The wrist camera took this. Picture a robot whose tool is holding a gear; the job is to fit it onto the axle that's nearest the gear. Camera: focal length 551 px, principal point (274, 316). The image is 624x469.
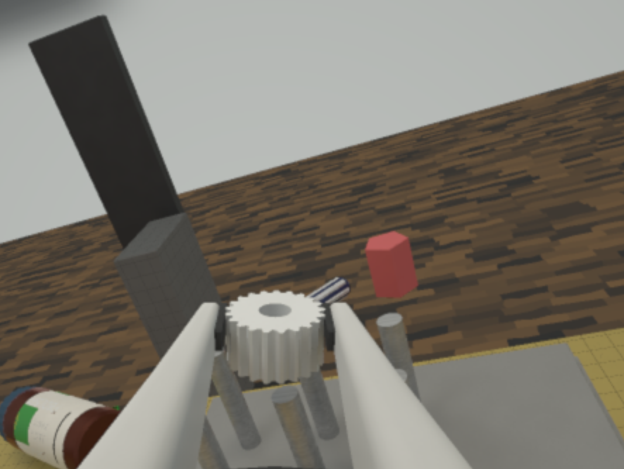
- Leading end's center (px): (275, 358)
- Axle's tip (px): (284, 394)
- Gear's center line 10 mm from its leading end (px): (275, 328)
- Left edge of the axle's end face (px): (271, 399)
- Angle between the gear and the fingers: 90°
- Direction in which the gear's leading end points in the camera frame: [0.00, 0.90, 0.43]

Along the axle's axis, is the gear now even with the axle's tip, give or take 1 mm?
No
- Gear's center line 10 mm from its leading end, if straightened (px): (265, 330)
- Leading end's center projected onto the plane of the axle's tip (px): (287, 391)
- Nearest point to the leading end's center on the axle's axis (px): (272, 361)

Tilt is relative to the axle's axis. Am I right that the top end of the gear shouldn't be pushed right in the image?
Yes
